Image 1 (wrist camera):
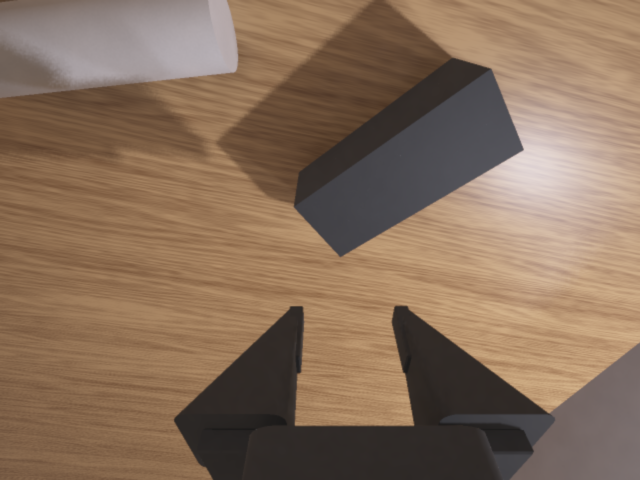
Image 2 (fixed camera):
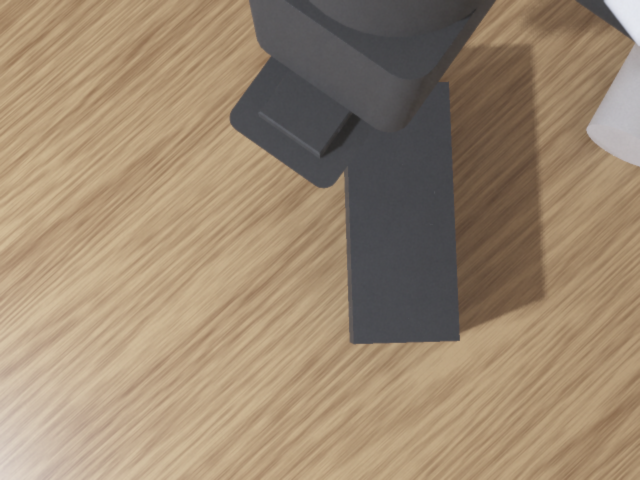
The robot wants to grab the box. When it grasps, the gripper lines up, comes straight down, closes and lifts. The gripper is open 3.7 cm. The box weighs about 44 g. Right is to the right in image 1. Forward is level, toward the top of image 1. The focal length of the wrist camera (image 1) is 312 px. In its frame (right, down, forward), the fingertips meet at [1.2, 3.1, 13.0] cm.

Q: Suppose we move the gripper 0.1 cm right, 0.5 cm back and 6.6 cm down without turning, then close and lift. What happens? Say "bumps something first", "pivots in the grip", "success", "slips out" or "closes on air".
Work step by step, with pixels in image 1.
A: Open fingertips: [310, 236] and [372, 235]
Their height above the table: 2.6 cm
Way in: clear.
The fingers overlap it by 1.8 cm from their tips.
They meet a corner or a slope.
That's too steep for friction to hold.
Answer: slips out

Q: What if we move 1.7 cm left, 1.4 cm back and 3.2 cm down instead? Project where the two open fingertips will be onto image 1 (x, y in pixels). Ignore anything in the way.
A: [275, 285] and [345, 285]

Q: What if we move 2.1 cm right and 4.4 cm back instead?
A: [349, 374] and [423, 374]

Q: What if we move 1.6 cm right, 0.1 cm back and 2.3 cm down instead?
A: [338, 278] and [415, 278]

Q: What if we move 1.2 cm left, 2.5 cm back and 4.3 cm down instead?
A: [287, 285] and [351, 285]

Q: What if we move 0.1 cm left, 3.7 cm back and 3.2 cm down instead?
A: [306, 314] and [371, 314]

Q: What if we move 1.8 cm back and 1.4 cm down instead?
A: [306, 316] and [382, 316]

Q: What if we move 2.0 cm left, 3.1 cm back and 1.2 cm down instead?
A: [268, 337] and [341, 337]

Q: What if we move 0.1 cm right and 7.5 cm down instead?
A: [311, 220] and [372, 220]
